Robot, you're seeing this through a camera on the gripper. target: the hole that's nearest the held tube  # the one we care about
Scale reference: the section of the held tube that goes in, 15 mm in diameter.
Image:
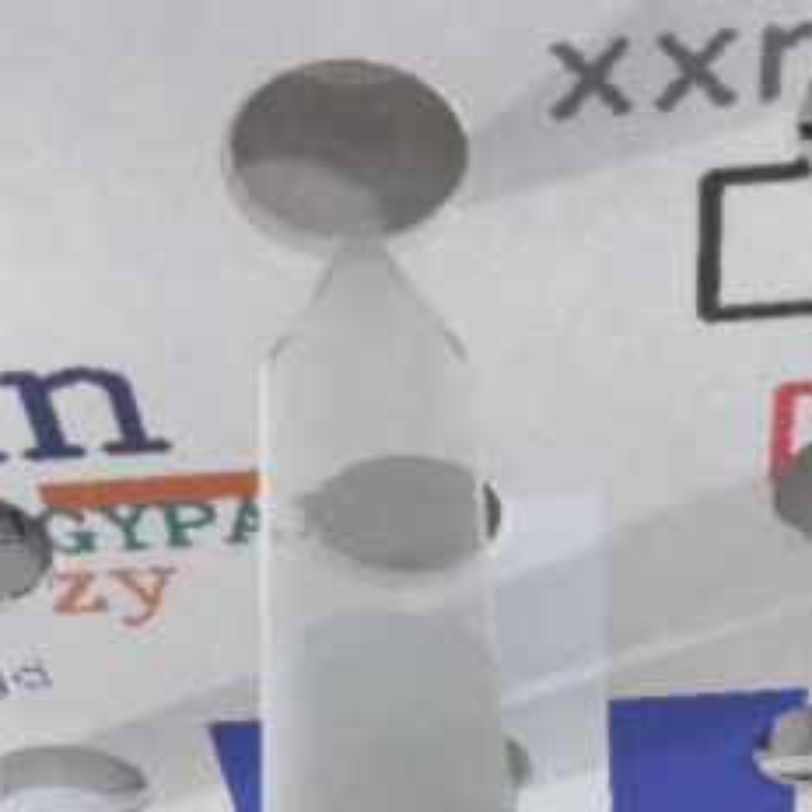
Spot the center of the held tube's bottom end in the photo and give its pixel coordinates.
(361, 255)
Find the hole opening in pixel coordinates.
(349, 164)
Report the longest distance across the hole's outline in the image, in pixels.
238 px
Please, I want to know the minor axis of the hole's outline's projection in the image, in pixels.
187 px
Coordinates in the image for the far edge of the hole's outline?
(348, 254)
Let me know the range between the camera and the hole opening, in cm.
15.8 cm
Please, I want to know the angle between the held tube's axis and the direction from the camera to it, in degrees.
41.2°
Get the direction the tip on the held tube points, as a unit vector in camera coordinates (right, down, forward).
[-0.04, -0.84, 0.54]
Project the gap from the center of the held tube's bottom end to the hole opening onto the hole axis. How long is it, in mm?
2 mm
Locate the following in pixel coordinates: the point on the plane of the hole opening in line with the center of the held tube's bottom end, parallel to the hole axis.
(361, 232)
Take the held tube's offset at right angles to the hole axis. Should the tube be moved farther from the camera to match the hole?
No
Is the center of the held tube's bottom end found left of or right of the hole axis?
right
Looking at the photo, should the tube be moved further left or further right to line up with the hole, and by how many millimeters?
Further left, 1 mm
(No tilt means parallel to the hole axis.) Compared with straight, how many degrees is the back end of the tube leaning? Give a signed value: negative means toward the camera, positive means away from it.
-2.4°
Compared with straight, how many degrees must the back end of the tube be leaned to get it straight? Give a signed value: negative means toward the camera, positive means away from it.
+2.4°
